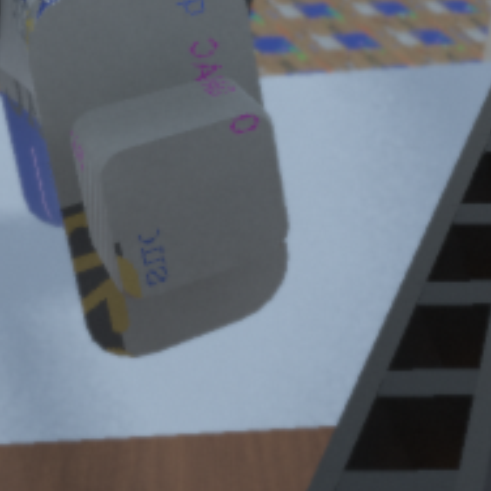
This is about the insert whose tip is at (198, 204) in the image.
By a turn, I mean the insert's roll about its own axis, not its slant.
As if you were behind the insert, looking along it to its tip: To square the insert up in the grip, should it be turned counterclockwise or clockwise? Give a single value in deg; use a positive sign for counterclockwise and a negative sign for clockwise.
16
